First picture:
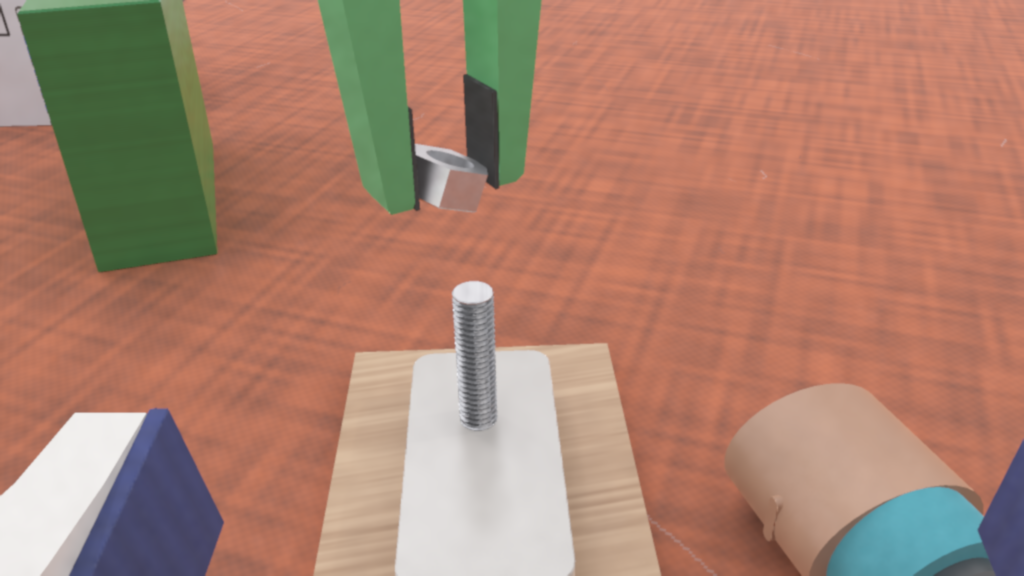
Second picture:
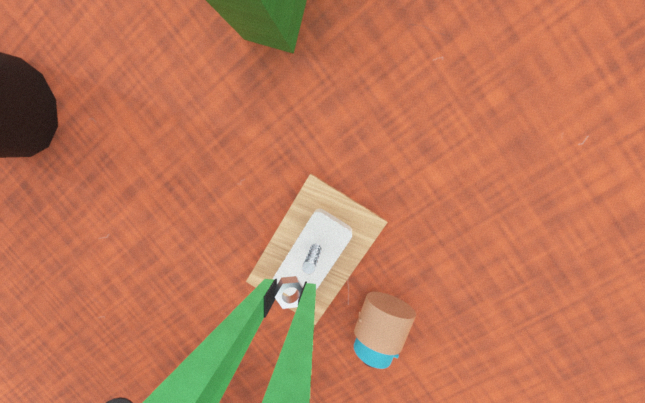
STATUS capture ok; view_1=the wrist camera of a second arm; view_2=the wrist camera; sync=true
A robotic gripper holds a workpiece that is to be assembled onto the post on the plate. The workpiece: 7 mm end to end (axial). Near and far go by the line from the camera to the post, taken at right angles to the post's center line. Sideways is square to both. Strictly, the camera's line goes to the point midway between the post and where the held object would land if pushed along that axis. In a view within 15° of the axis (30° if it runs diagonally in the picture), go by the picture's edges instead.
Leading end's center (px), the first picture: (439, 196)
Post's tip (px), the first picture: (472, 291)
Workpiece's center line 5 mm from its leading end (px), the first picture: (447, 169)
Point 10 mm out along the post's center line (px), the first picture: (470, 244)
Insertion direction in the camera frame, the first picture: [0.01, 0.85, 0.53]
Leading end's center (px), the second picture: (288, 288)
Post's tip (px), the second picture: (308, 268)
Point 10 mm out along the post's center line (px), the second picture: (305, 276)
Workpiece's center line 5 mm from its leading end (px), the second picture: (290, 293)
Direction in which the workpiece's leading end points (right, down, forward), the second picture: [-0.26, -0.19, 0.95]
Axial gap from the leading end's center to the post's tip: 21.8 mm
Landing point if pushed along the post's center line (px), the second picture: (297, 269)
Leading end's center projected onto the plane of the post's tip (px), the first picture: (446, 304)
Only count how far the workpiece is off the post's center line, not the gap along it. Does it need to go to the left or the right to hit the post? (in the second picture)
right
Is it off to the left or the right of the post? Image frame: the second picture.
left
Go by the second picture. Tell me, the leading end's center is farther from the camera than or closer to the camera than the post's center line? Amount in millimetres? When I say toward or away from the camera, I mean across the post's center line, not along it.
3.3 mm farther
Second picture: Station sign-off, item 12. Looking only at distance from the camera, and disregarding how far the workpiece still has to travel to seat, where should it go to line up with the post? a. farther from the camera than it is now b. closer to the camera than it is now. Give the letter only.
b
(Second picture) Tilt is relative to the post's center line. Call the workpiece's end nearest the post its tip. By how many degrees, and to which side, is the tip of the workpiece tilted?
20° to the left
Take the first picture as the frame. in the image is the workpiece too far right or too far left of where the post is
too far left
